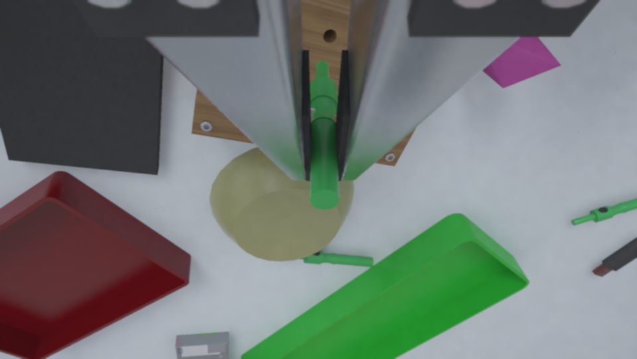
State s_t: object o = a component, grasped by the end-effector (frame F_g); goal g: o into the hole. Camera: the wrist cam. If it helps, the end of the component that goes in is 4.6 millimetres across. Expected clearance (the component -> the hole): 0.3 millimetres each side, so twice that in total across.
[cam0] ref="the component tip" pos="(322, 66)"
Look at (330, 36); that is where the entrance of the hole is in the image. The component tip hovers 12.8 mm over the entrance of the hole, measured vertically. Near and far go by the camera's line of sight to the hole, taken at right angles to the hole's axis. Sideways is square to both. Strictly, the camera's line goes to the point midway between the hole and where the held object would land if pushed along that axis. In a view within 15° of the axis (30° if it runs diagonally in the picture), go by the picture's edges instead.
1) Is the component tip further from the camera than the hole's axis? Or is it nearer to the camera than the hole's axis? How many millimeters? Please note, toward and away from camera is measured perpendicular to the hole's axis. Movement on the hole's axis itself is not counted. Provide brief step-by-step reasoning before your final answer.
Tip at (322, 66), hole at (330, 36)
Gap along the axis ≈ 12.8 mm
Pushed straight in, it lands at (316, 50)
Its miss has a component of 7.6 px further from the camera
Scale that way ≈ 2.5 px/mm
Offset = 7.6 / 2.5 = 3.0 mm
So: 3.0 mm further

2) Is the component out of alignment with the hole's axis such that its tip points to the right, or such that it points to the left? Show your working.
Tip at (322, 66)
50 mm back along its center line: (323, 157)
If it were straight, that would be at (354, 151)
The difference has a component of 30.1 px to the left
At about 3.71 px/mm, that's 30.1 / 3.71 = 8.1 mm
Its back end leans asin(8.1 / 50) = 9° that way, so its tip points to the right
So: right
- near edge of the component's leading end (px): (320, 60)
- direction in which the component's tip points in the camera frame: [0.00, -0.70, 0.71]
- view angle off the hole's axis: 25 deg
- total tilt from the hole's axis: 9 deg
